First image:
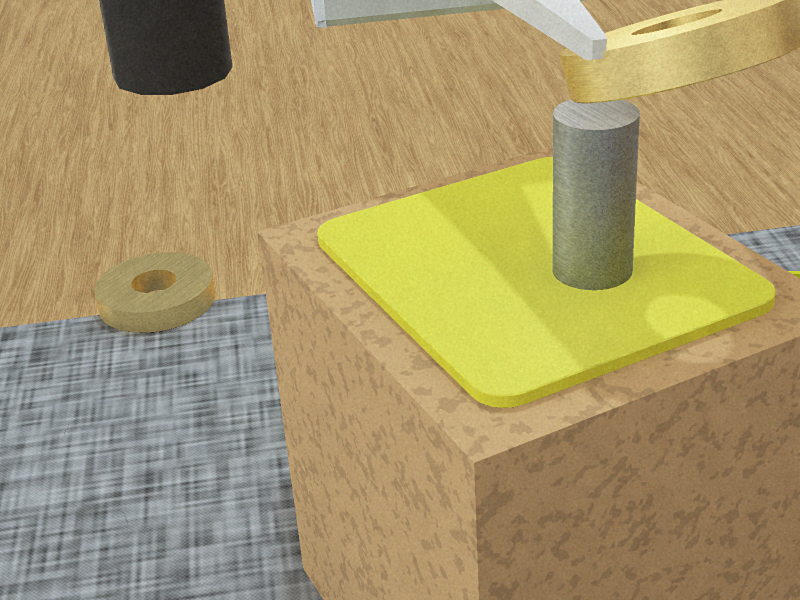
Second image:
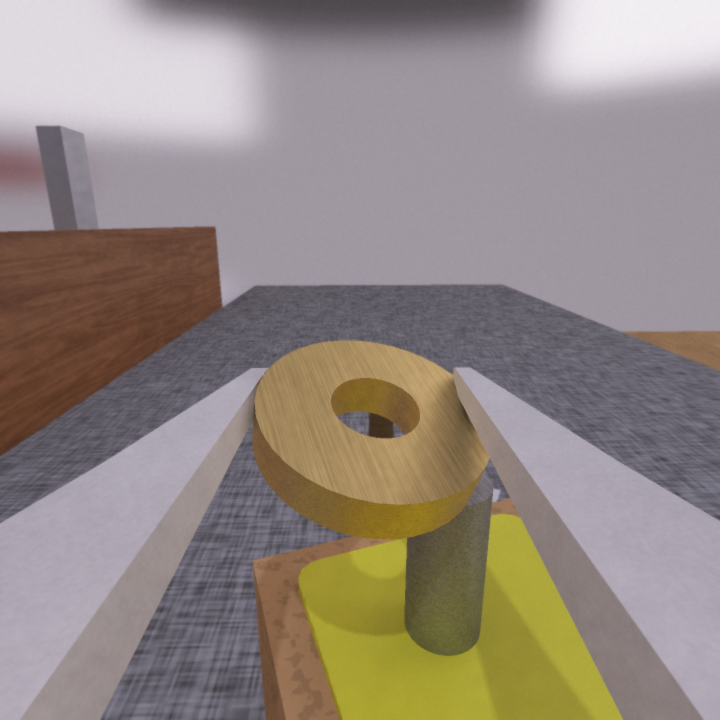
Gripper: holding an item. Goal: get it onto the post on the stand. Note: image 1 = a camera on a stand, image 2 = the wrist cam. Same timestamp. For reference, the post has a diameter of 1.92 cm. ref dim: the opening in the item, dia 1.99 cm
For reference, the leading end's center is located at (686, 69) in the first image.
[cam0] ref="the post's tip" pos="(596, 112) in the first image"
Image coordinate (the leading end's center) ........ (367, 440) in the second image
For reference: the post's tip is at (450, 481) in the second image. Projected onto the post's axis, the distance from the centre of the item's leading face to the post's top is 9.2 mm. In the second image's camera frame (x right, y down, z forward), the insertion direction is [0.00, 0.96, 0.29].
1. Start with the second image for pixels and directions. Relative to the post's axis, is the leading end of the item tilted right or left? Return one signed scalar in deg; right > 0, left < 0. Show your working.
Leading end at (367, 440)
10 mm back along its center line: (375, 407)
If it were straight, that would be at (367, 399)
The difference has a component of 9.5 px right
At about 4.48 px/mm, that's 9.5 / 4.48 = 2.1 mm
Its top leans asin(2.1 / 10) = 12° that way, so its leading end points left
Final answer: -12

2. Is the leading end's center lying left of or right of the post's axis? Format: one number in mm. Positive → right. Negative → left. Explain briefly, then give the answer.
Leading end at (367, 440), post at (450, 481)
Gap along the axis ≈ 9.2 mm
Pushed straight on, it lands at (366, 475)
Its miss has a component of 83.7 px left
Scale that way ≈ 4.29 px/mm
Offset = 83.7 / 4.29 = 19.5 mm
Final answer: -19.5

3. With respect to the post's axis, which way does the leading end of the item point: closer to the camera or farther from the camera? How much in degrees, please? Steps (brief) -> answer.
If it were straight, the item would be seen about 64° from end-on
It's seen about 47° from end-on
Its top leans 64 - 47 = 17° closer to the camera, so its leading end points farther from the camera
Final answer: 17 deg farther

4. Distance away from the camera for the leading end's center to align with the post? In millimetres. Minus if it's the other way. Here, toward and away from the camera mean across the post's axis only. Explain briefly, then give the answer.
The second image: leading end at (367, 440), post at (450, 481)
The first image: leading end at (686, 69), post at (596, 112)
Let g be the gap along the axis, d the offset away from the second image's camera, and s the offset to the right in the second image
s ≈ -19.5 mm
In the second image it looks 7.2 mm out along the axis: 0.86 g + 0.51 d + 0.05 s = 7.2
In the first image it looks 9.4 mm out along the axis: 0.92 g - 0.39 d - 0.06 s = 9.4
Solving: g = 9.2 mm, d = 0.6 mm
Final answer: -0.6
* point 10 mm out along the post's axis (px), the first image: (597, 70)
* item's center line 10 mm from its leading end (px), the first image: (676, 24)
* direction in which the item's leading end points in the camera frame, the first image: [0.27, 0.93, 0.24]
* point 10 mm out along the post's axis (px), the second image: (452, 442)
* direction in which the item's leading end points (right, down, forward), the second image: [-0.18, 0.81, 0.56]
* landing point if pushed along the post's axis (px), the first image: (684, 108)
